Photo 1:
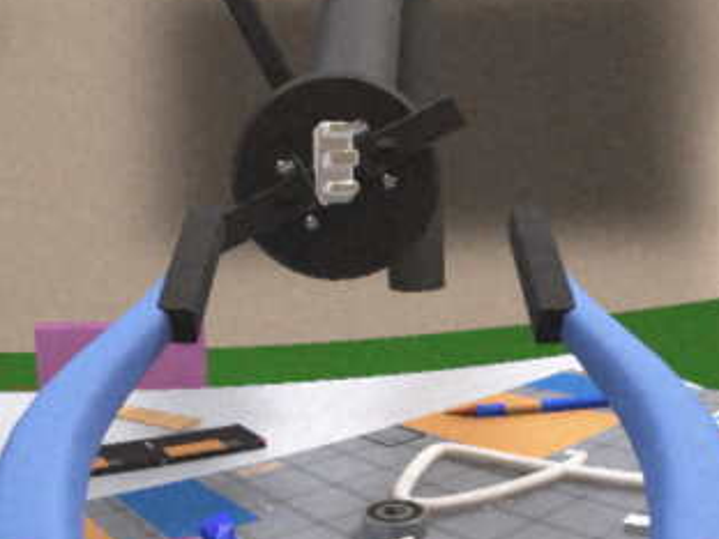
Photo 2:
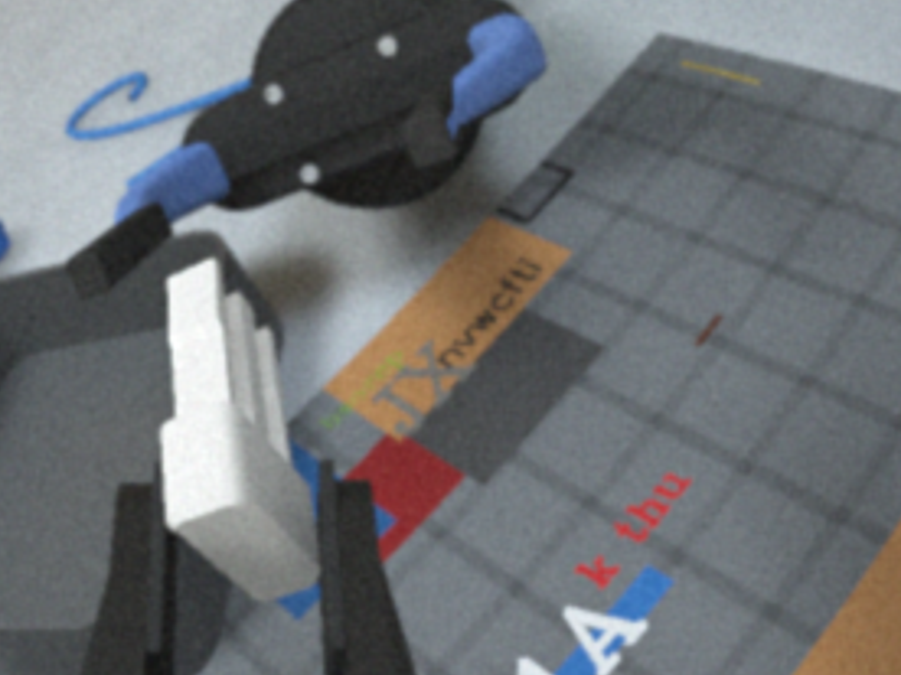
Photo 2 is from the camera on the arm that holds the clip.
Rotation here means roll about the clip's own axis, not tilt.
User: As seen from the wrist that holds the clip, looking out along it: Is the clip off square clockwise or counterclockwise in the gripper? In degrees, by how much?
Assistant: counterclockwise, 26.2°
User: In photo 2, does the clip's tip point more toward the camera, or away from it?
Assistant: away
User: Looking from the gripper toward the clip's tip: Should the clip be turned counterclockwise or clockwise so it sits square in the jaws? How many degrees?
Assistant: clockwise, 26.2°
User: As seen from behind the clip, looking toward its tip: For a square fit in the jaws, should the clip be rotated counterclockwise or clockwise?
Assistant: clockwise
